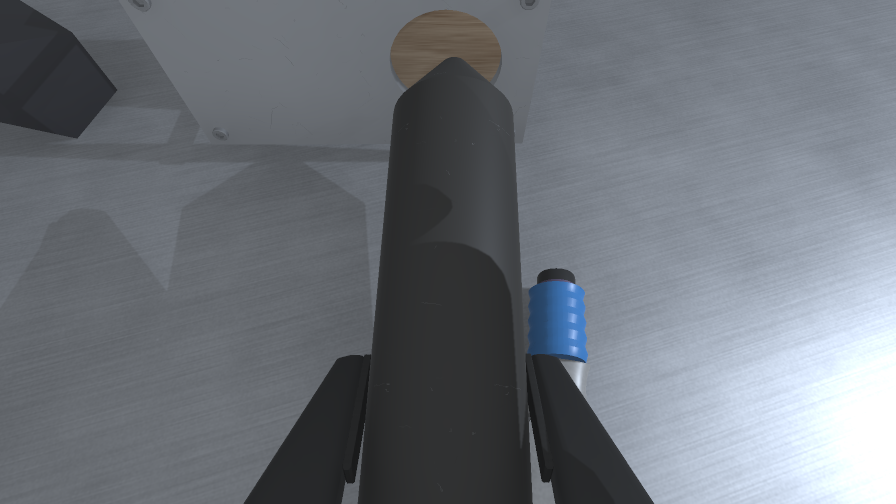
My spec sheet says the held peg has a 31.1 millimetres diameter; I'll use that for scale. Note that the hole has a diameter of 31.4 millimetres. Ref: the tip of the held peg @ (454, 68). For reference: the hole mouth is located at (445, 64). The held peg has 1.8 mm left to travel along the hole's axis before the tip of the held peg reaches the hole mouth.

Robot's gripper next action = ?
Tilt the held peg's rear end 6.6° nearer to the camera, pivoting on its tip. Shift the held peg 2.3 mm to the left. Then push it straight in.
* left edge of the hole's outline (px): (390, 65)
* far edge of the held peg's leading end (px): (454, 78)
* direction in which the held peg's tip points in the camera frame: [0.02, -0.91, 0.40]
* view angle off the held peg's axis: 43.3°
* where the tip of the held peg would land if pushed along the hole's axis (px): (454, 63)
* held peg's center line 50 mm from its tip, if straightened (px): (456, 215)
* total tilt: 6.8°
